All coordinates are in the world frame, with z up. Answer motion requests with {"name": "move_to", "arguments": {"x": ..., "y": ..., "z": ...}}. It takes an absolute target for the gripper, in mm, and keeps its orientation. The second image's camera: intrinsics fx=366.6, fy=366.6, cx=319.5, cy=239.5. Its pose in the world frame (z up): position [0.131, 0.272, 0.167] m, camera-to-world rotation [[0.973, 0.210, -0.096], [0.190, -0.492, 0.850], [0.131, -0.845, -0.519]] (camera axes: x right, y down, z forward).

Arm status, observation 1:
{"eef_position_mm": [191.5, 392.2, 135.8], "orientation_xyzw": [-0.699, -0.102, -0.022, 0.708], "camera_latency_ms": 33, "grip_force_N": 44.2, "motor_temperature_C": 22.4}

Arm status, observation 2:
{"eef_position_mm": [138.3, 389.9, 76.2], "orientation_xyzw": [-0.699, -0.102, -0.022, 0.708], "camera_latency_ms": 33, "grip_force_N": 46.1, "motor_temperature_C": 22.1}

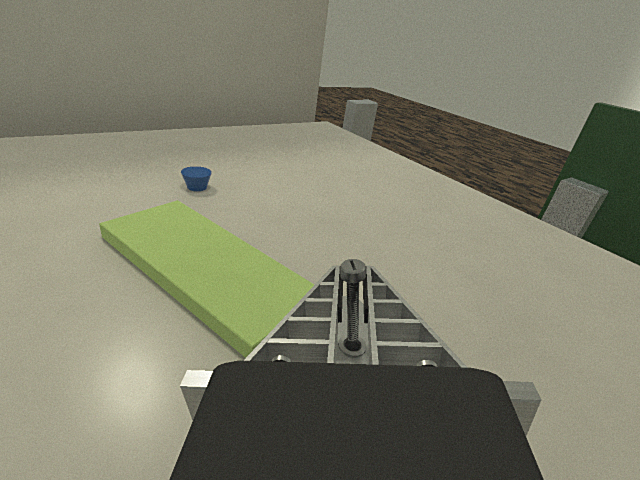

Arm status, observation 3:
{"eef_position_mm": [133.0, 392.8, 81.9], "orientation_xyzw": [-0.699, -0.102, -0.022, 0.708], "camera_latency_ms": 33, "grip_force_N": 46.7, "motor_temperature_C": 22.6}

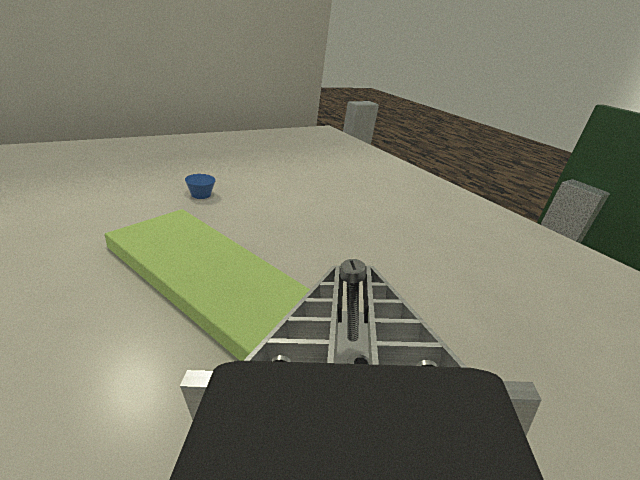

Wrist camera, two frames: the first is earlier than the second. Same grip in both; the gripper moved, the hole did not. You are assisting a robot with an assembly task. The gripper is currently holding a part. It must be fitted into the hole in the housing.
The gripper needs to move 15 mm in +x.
{"name": "move_to", "arguments": {"x": 148.0, "y": 392.8, "z": 81.9}}
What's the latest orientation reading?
[-0.699, -0.102, -0.022, 0.708]
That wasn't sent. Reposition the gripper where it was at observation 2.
{"name": "move_to", "arguments": {"x": 138.3, "y": 389.9, "z": 76.2}}
